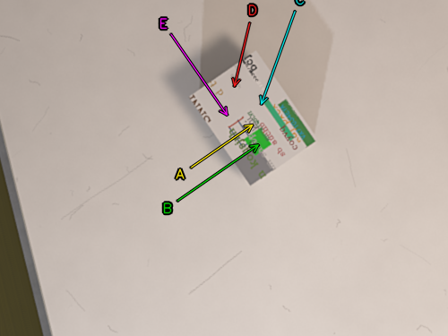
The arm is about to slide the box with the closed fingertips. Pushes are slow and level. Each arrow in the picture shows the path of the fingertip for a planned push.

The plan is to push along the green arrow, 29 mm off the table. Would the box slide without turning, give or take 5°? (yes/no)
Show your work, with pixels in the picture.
The push goes from (177, 200) to (258, 145).
In the picture, it goes mostly right.
The center of mass is at (254, 121).
The push's line passes below the center of mass.
Pushing right, below the center of mass, turns it counterclockwise.
Answer: no
